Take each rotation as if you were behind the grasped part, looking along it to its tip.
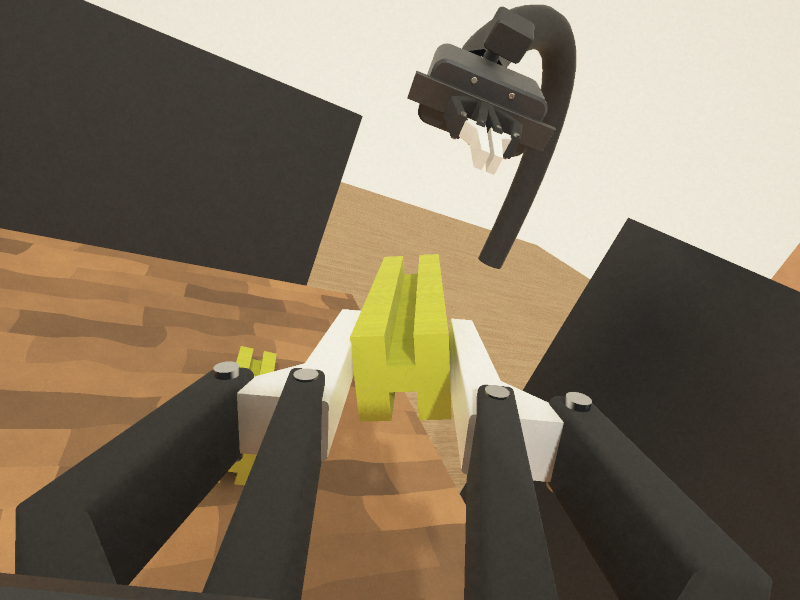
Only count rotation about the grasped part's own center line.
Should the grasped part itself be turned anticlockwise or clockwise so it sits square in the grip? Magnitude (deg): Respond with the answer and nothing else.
8.1 degrees clockwise
